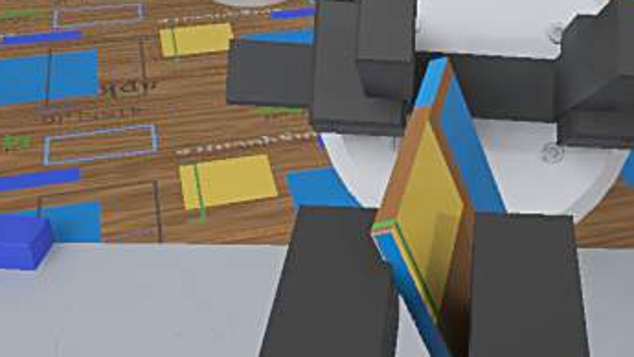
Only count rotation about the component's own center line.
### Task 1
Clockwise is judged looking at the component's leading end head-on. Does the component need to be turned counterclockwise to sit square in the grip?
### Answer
Yes
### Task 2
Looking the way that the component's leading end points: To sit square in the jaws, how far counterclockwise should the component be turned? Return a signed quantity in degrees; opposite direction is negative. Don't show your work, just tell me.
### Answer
-21
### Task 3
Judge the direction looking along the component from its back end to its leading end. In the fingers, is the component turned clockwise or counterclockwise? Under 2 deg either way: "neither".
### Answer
Counterclockwise
